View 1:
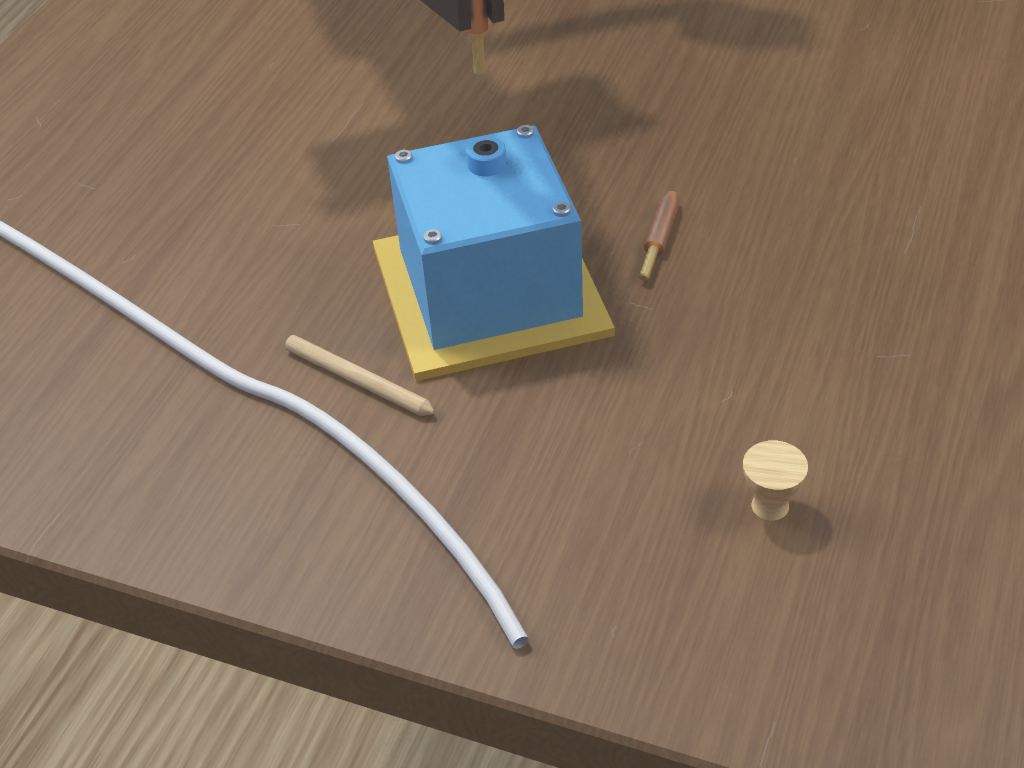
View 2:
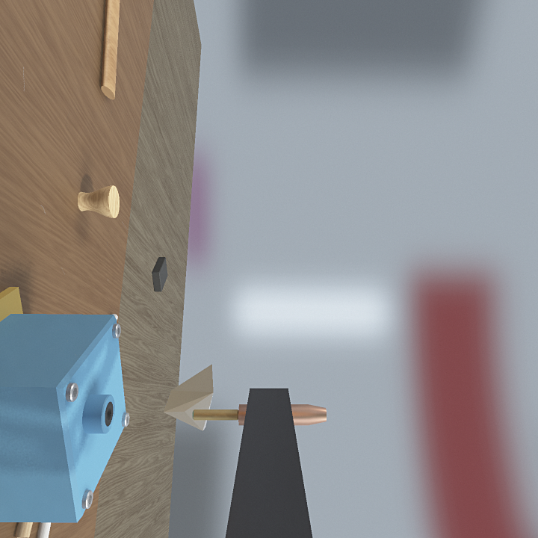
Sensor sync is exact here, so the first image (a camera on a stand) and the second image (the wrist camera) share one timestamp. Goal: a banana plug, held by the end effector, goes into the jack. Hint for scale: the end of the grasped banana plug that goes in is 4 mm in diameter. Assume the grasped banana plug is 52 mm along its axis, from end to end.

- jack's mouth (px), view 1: [485, 147]
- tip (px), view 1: [479, 72]
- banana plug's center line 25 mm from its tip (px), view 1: [475, 9]
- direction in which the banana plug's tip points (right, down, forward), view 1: [0.04, 0.69, 0.72]
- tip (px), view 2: [192, 414]
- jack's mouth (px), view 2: [109, 413]
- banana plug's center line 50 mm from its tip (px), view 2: [321, 414]
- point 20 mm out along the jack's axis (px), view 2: [160, 414]
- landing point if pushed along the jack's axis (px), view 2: [109, 413]
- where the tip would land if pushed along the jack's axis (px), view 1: [485, 147]
